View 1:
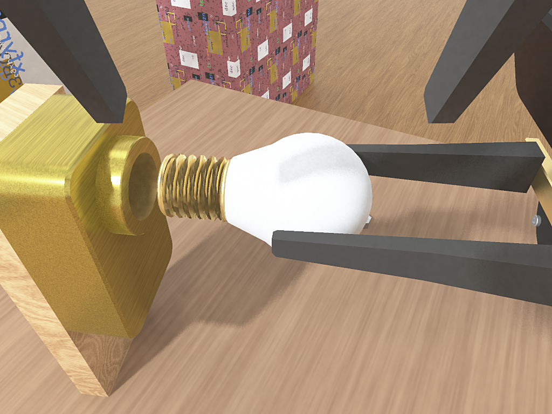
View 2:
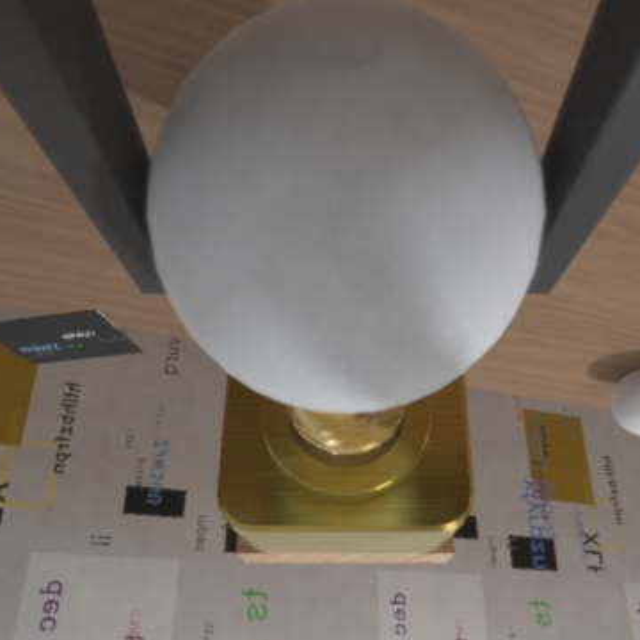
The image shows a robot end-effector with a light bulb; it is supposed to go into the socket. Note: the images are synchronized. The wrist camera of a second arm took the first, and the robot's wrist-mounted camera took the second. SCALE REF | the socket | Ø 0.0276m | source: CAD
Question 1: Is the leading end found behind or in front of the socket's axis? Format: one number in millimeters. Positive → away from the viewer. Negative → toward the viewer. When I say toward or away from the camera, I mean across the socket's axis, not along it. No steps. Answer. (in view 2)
-2
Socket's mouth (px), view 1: (144, 186)
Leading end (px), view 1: (168, 184)
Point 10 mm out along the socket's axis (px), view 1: (168, 188)
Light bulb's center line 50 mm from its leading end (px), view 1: (293, 194)
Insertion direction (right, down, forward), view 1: [-0.99, -0.08, 0.10]
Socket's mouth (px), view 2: (346, 410)
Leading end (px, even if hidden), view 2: (345, 400)
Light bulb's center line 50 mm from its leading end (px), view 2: (345, 252)
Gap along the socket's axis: 10 mm
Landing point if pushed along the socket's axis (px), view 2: (345, 418)
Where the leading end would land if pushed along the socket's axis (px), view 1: (143, 182)
